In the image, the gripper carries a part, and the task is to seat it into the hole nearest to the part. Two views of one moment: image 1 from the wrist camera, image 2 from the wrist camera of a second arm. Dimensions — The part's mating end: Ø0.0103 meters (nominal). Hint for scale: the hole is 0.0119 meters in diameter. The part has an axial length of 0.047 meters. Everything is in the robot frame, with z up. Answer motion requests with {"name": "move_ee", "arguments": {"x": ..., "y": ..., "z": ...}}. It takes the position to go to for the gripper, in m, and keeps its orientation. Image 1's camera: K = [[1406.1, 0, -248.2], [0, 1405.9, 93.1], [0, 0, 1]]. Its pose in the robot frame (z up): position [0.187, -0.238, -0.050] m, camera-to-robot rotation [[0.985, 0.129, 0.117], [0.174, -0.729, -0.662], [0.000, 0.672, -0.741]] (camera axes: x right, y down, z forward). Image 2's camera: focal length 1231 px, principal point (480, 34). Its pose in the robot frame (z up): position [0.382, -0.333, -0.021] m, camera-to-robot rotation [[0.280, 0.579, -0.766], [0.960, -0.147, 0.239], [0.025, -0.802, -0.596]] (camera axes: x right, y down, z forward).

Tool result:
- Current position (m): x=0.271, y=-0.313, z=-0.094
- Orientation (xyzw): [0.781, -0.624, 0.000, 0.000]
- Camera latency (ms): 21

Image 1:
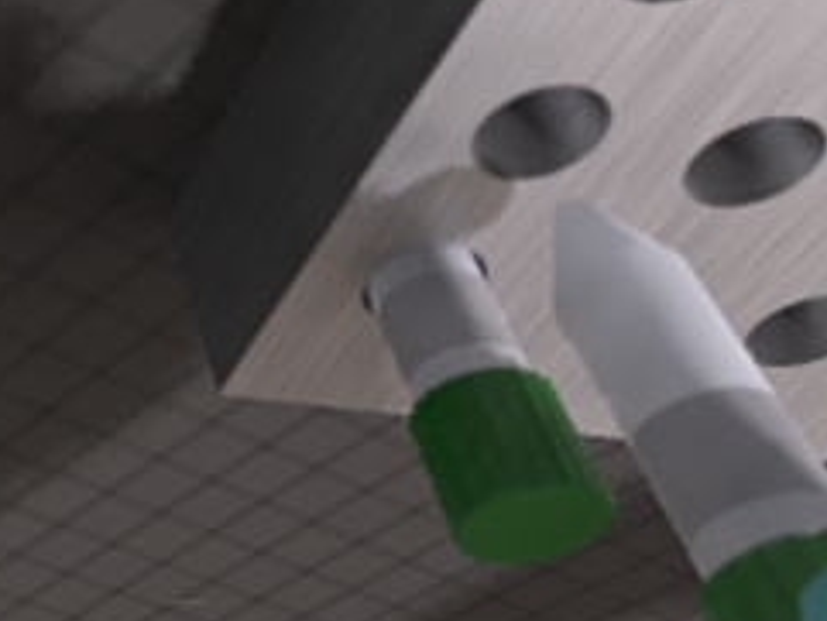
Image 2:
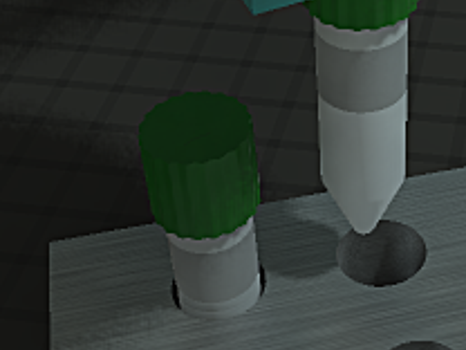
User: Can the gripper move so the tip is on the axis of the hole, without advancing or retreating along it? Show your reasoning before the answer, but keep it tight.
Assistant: Now at x=0.271, y=-0.313, z=-0.094
Move by x=-0.001, y=0.002, z=0.000
x: 0.271 - 0.001 = 0.270
y: -0.313 + 0.002 = -0.311
z: -0.094 + 0.000 = -0.094
Answer: {"name": "move_ee", "arguments": {"x": 0.270, "y": -0.311, "z": -0.094}}

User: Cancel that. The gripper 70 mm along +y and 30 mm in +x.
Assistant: {"name": "move_ee", "arguments": {"x": 0.301, "y": -0.243, "z": -0.094}}
